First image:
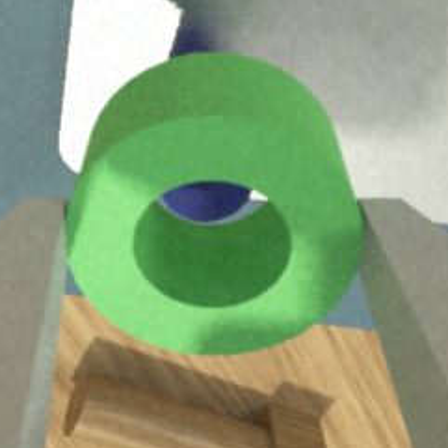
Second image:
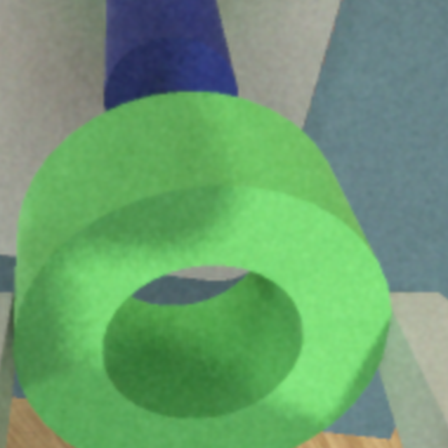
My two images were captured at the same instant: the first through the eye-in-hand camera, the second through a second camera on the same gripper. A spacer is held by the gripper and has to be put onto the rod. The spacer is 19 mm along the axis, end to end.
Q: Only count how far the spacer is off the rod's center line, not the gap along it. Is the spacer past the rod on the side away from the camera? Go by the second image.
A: Yes
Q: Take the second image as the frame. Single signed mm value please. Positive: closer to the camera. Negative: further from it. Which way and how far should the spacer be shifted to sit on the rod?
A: 11.3
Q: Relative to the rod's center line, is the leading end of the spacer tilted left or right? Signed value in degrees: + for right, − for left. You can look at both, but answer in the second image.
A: -4
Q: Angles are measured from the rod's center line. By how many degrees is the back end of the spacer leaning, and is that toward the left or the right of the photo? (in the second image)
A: 4°, toward the right.
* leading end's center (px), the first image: (210, 169)
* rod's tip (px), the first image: (206, 183)
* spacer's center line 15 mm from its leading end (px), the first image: (211, 227)
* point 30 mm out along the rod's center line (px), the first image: (221, 299)
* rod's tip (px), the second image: (171, 100)
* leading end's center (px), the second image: (179, 238)
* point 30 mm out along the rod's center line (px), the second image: (185, 237)
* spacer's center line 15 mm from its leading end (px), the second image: (197, 318)
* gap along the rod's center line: 13.5 mm
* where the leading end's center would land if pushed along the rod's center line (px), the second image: (174, 179)
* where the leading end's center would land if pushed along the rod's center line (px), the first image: (205, 126)
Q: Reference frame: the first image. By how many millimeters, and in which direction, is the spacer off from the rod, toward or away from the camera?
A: 11.3 mm toward the camera
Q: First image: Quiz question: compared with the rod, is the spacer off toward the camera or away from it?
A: Toward it
